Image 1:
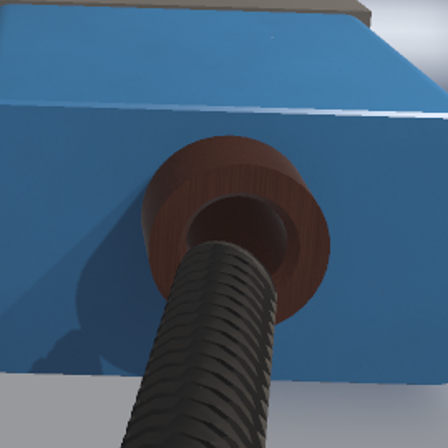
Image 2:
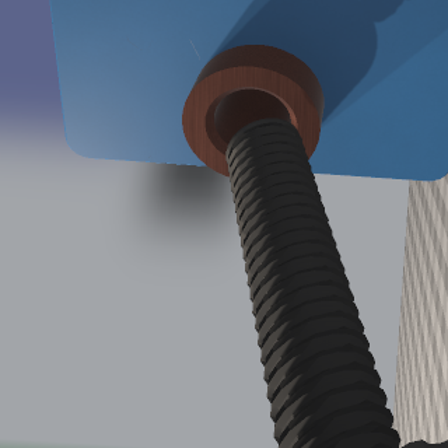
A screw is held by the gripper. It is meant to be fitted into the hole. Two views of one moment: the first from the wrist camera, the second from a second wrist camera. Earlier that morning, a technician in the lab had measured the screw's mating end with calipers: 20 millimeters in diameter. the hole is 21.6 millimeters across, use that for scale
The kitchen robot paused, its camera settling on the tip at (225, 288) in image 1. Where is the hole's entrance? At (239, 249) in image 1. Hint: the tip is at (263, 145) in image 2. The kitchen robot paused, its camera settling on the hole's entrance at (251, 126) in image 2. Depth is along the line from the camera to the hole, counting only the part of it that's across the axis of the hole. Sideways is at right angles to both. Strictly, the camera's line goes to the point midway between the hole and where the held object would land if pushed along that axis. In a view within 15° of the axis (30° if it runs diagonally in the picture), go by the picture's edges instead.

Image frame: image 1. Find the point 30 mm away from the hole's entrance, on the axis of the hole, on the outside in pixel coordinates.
(285, 367)
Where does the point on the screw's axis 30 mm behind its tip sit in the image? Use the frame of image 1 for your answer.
(203, 399)
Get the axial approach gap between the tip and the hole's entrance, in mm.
9.6 mm
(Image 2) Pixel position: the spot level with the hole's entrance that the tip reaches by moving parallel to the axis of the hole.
(269, 123)
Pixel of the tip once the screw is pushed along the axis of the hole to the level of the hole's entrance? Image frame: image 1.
(214, 255)
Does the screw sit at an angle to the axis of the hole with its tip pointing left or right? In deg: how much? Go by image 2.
left, 21°
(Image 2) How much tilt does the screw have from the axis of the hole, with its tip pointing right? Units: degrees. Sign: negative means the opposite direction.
-21
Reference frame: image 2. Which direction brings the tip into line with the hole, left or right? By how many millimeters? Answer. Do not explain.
left, 4.7 mm
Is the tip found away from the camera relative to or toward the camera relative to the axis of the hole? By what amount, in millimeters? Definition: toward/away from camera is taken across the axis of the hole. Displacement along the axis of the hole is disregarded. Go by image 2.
toward, 2.6 mm
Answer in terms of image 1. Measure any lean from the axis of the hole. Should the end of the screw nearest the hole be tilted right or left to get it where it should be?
left
